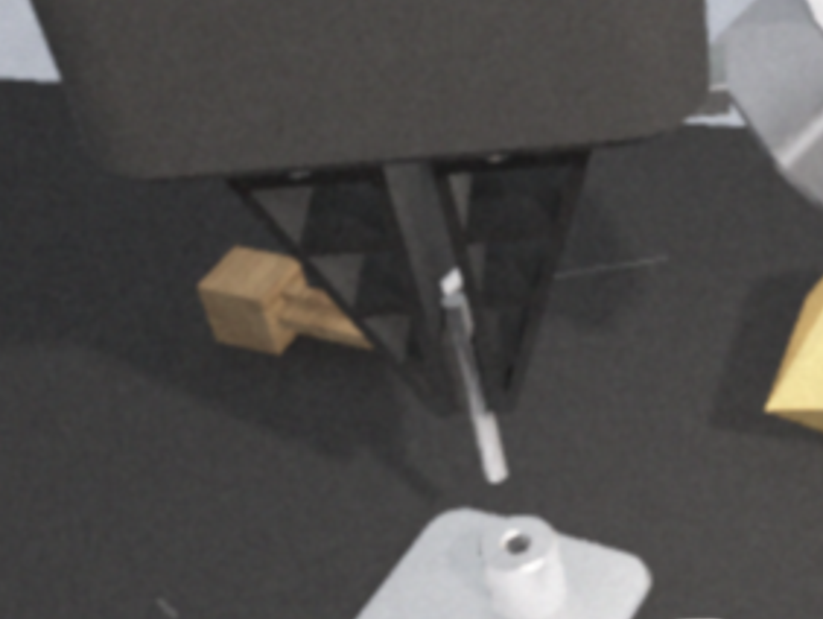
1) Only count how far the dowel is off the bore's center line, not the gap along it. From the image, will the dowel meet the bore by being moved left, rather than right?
No
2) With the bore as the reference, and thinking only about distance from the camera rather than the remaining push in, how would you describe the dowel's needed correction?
Closer to the camera
